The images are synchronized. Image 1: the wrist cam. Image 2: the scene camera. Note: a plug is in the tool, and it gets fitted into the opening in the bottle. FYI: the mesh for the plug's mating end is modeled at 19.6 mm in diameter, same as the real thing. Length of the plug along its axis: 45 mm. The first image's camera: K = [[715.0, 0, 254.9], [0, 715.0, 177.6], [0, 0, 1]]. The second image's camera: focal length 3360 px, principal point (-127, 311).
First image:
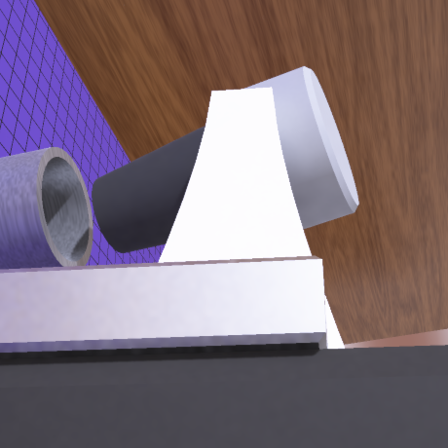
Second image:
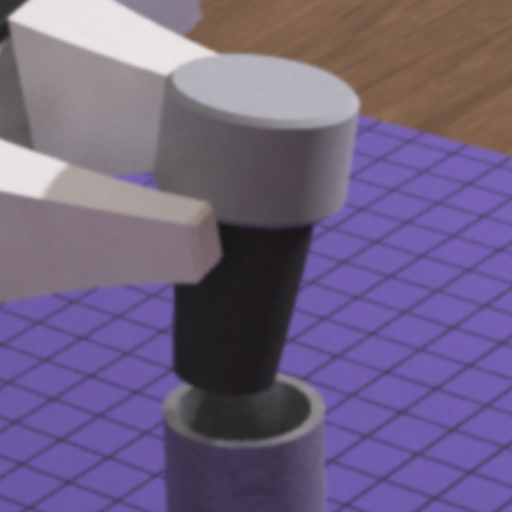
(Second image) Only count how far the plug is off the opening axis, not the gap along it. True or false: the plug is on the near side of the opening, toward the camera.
True
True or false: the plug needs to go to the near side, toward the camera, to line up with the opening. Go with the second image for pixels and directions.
False
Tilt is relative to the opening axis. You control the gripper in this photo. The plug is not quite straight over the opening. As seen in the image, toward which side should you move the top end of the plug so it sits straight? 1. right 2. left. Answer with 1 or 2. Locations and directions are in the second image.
2
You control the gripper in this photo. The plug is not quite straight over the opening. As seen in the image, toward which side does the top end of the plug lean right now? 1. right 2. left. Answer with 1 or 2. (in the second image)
1
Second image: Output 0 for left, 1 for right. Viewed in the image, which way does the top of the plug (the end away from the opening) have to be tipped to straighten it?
0
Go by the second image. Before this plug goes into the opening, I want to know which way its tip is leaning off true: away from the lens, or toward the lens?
Toward the lens
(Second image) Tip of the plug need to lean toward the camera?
No
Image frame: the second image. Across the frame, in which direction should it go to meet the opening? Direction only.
right
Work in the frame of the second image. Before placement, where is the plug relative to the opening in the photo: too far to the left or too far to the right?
It's too far to the left.
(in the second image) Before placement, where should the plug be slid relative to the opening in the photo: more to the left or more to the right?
It should be slid more to the right.
